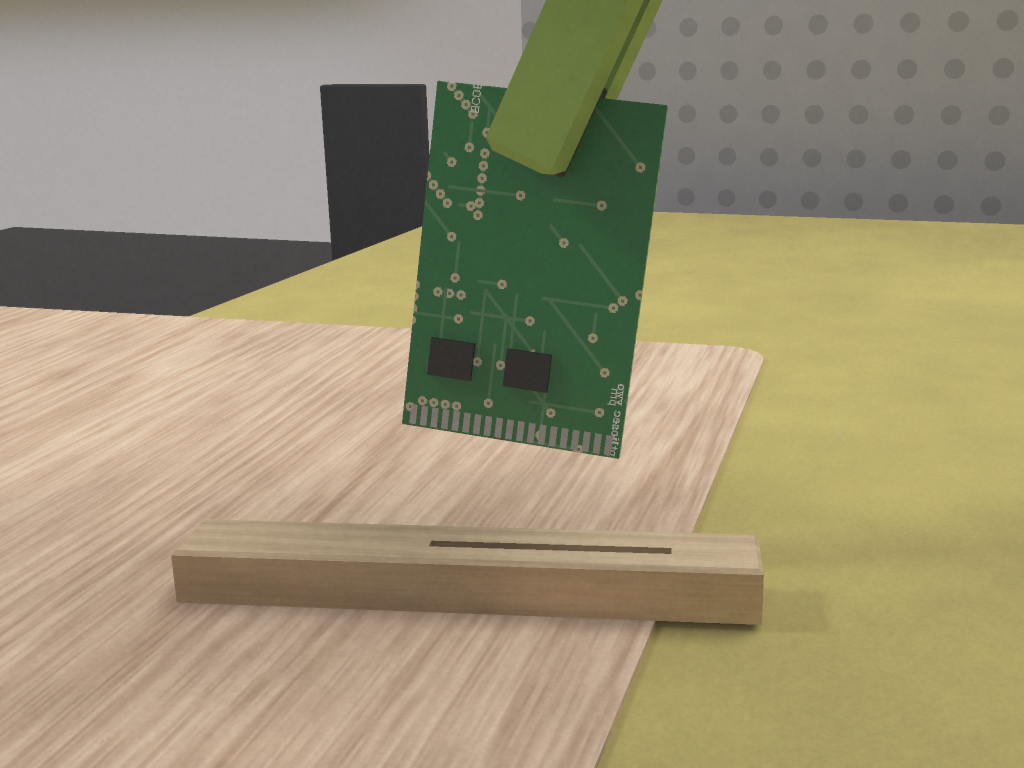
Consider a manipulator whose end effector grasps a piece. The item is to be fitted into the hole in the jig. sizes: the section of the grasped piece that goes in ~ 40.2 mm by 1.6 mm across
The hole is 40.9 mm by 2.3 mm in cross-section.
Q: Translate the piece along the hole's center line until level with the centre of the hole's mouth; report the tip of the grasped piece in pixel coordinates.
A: [511, 504]

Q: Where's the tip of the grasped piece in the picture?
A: [509, 440]

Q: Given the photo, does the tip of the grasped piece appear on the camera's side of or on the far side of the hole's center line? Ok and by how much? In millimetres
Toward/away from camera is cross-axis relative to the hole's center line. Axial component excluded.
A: Far side, 18.8 mm

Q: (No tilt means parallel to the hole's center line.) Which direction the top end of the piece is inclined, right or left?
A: It is inclined to the right.

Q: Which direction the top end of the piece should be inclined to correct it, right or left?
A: It should be inclined to the left.

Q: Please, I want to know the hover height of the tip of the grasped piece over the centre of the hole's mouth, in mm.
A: 12.5 mm

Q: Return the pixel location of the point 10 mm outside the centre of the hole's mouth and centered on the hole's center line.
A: [548, 492]

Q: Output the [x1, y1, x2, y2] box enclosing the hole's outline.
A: [428, 540, 671, 553]

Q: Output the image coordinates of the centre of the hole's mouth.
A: [549, 547]

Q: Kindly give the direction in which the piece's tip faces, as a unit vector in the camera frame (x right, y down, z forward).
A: [-0.12, 0.98, 0.18]

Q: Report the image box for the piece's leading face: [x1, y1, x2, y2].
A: [402, 422, 619, 459]

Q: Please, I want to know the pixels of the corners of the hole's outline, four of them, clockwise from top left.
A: [431, 540], [671, 547], [671, 553], [428, 546]

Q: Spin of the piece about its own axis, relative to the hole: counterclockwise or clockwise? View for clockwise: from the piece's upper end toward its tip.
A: Clockwise

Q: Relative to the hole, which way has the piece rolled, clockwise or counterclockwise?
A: Clockwise

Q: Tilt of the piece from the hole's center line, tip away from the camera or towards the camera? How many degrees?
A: Towards, 6.9°

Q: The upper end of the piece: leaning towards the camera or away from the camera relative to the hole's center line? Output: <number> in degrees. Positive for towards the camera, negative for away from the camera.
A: -6.9
